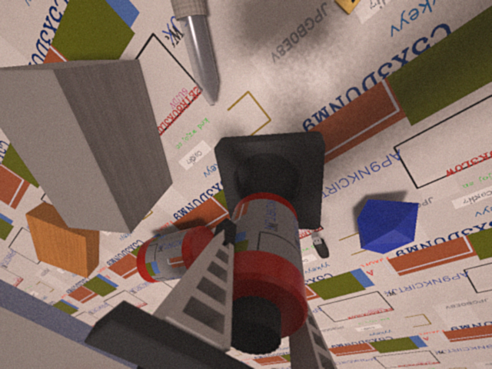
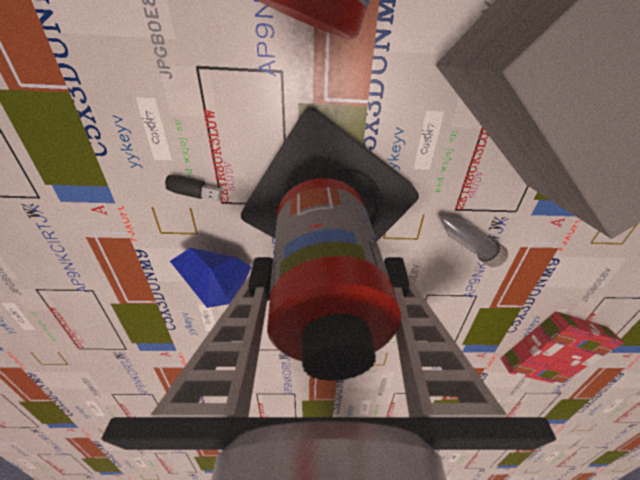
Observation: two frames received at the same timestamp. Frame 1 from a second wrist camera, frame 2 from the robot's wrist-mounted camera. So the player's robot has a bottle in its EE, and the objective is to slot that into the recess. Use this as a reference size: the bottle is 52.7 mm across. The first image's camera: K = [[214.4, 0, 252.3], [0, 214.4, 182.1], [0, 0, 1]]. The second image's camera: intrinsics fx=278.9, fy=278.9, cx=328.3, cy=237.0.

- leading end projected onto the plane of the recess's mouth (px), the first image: [267, 198]
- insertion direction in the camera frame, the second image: [-0.03, -0.55, 0.83]
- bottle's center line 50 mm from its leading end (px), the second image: [329, 277]
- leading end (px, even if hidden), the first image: [264, 219]
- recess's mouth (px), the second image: [339, 209]

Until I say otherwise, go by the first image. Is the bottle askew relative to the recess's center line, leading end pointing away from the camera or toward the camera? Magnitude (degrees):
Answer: away, 7°

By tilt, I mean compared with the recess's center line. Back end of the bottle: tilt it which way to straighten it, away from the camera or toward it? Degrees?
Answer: Away from the camera, 7°
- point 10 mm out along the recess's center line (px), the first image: [265, 190]

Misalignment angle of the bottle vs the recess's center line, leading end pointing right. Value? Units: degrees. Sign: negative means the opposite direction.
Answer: -1

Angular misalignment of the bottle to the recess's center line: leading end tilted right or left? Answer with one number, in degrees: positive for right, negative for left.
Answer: -1
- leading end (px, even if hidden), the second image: [321, 216]
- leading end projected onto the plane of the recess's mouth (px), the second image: [321, 196]
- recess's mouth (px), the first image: [266, 184]
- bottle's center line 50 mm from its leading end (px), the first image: [259, 266]
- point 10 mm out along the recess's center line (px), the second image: [340, 215]

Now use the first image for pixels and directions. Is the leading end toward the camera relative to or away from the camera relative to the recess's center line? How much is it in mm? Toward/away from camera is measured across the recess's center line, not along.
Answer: away, 16.0 mm

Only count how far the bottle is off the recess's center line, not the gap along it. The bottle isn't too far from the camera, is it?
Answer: Yes, it is.

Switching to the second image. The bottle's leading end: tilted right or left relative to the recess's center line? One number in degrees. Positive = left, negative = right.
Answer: +3

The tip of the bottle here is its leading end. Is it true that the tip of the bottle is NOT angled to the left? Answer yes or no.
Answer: no
